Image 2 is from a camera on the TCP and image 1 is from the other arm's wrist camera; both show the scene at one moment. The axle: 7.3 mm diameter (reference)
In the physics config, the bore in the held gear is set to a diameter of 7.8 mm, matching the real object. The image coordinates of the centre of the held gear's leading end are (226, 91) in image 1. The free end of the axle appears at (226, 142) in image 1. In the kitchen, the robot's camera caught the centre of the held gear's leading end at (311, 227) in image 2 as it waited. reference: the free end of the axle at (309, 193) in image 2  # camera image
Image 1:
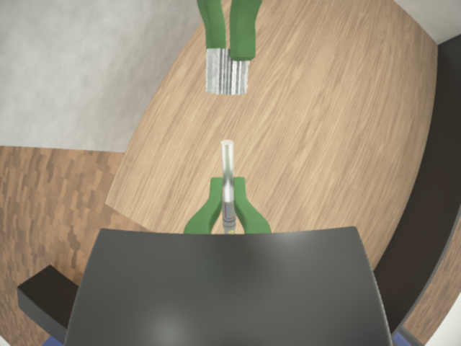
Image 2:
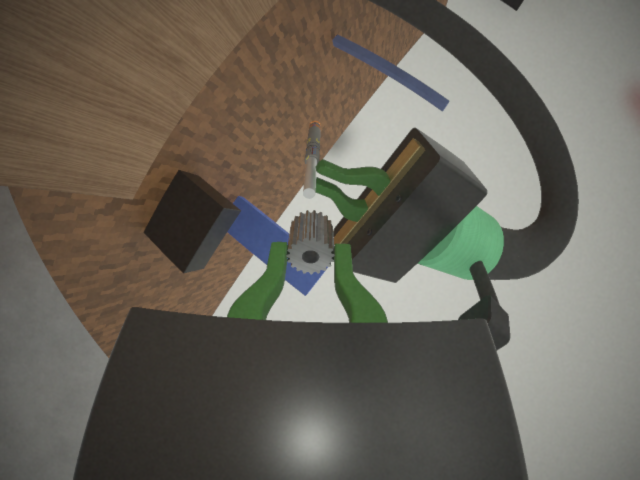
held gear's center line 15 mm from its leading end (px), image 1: (227, 62)
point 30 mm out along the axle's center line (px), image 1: (225, 91)
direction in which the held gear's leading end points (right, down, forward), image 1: [-0.04, 0.86, 0.51]
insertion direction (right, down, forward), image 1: [0.02, 0.85, 0.53]
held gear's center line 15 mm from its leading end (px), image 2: (310, 246)
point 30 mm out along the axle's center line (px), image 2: (306, 226)
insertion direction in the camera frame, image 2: [0.02, -0.66, 0.75]
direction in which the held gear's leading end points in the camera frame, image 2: [0.00, -0.62, 0.79]
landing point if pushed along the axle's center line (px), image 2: (313, 194)
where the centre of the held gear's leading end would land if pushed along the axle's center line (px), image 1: (227, 144)
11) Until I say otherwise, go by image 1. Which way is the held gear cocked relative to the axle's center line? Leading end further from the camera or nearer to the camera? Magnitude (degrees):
1 degree nearer
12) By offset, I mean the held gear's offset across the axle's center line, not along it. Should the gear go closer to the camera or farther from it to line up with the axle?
Farther
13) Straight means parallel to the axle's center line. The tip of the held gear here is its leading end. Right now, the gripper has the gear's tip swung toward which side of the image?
Left
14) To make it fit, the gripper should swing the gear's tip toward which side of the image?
Right
